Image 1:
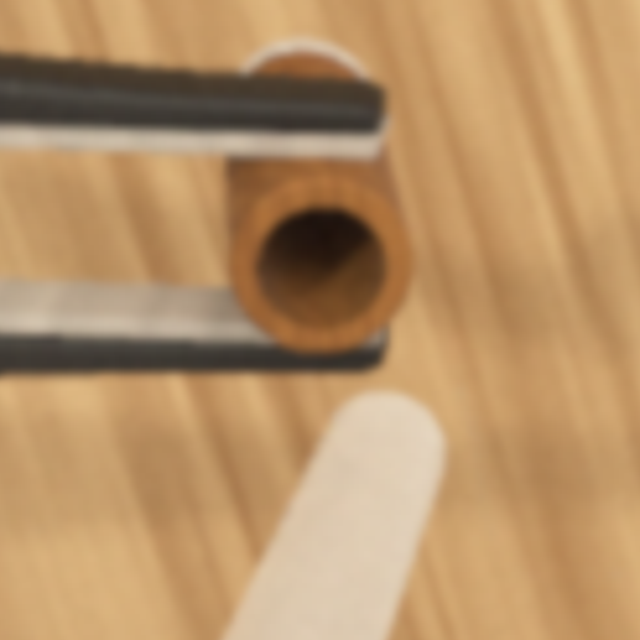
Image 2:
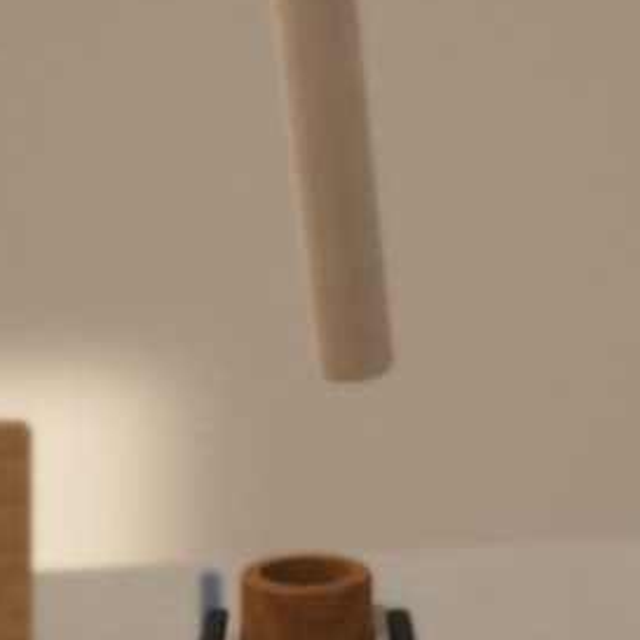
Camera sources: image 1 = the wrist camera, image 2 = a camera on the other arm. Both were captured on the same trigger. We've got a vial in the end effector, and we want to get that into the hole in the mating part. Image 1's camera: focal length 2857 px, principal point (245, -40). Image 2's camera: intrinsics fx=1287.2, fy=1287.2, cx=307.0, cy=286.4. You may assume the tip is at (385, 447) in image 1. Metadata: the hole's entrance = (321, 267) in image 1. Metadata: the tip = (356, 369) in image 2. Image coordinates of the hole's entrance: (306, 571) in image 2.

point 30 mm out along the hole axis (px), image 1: (340, 401)
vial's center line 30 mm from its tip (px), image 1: (330, 580)
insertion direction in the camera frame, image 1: [-0.02, -0.24, 0.97]
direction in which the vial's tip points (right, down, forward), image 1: [0.17, -0.14, 0.97]
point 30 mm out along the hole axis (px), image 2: (302, 325)
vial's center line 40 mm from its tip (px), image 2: (319, 41)
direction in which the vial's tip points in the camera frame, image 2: [0.12, 0.96, 0.26]
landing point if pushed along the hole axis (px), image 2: (358, 561)
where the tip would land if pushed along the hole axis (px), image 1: (366, 337)

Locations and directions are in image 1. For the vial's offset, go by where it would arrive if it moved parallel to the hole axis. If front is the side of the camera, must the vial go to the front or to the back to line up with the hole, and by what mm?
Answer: To the front, 7 mm.

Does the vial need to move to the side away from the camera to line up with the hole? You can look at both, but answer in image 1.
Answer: No

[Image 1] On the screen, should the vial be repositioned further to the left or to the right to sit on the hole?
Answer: It should be repositioned further to the left.

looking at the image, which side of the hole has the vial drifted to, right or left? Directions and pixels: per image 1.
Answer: right

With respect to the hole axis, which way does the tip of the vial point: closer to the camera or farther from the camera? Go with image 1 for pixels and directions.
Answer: farther

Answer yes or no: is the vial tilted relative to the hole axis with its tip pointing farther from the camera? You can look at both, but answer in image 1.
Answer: yes

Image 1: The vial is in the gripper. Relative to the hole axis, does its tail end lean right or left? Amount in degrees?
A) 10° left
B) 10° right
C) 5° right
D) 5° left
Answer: A

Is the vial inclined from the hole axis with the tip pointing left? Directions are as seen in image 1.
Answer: no

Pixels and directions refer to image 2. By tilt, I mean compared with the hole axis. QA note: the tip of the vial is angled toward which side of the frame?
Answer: Right

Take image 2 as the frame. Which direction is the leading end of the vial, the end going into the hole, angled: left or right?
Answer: right

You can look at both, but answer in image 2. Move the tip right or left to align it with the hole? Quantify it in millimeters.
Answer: left, 6 mm

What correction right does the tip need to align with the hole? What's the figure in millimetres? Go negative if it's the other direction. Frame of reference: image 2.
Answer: -6
